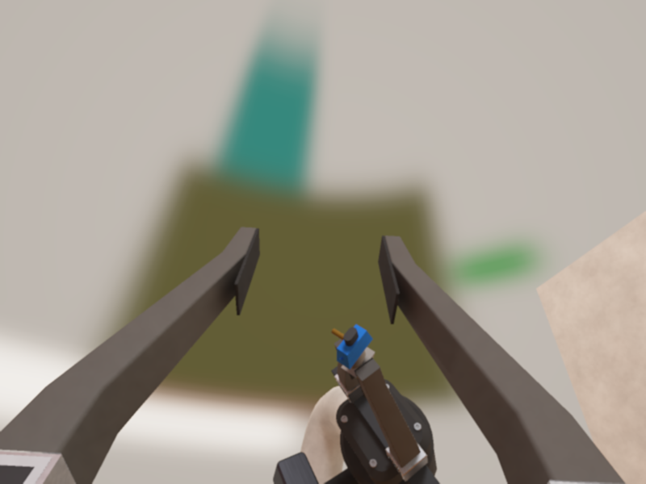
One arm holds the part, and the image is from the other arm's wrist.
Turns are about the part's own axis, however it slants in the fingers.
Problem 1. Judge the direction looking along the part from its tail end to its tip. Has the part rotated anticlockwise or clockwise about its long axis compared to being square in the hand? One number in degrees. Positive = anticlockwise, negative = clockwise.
-18
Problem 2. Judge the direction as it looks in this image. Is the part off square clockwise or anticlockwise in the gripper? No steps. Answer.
anticlockwise
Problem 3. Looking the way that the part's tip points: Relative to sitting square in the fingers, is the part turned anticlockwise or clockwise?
clockwise
